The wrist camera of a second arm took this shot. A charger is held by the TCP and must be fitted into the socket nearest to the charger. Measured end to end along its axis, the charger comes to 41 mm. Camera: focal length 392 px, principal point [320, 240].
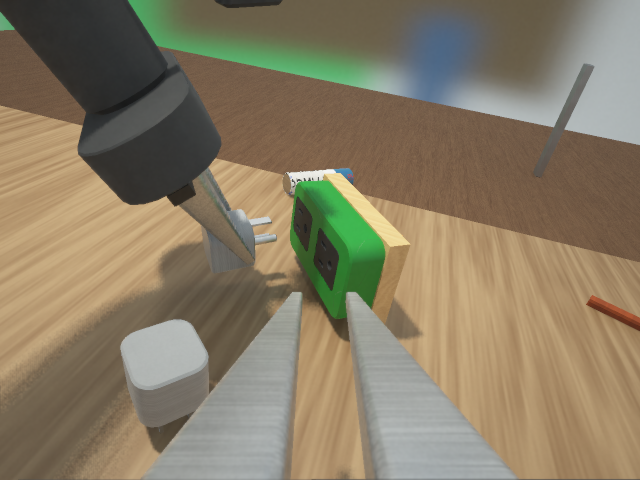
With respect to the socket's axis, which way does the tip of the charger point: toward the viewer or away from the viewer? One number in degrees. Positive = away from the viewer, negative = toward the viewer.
-0.7

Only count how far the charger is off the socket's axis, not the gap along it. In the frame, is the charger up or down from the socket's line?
It's down from the line in the frame.

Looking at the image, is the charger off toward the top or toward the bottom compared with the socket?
It's off toward the bottom of the image.

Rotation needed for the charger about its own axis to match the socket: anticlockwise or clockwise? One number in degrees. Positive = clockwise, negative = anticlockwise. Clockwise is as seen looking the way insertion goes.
0.0

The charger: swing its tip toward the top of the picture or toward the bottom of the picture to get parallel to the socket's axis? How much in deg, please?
Down, 4.9°

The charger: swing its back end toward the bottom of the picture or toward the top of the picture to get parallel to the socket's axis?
Up

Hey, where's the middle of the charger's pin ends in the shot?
[273, 232]

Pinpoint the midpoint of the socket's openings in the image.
[302, 223]

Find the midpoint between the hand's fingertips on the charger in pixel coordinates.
[244, 245]

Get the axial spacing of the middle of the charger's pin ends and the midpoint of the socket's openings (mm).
21.0 mm

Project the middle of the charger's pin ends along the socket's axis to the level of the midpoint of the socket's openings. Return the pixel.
[304, 229]

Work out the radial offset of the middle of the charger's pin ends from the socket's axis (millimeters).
5.2 mm
